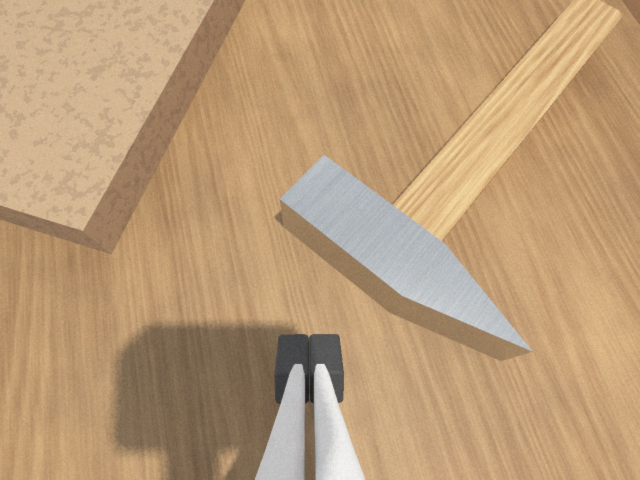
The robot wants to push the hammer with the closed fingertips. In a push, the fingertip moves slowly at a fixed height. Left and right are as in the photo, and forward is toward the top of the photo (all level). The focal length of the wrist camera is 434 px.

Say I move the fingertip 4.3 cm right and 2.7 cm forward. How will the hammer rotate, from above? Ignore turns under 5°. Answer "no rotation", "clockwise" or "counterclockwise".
counterclockwise

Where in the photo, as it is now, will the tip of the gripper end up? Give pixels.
(430, 269)

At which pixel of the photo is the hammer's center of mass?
(395, 237)

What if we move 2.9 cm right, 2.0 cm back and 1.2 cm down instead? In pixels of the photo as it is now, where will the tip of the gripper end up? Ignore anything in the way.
(394, 414)
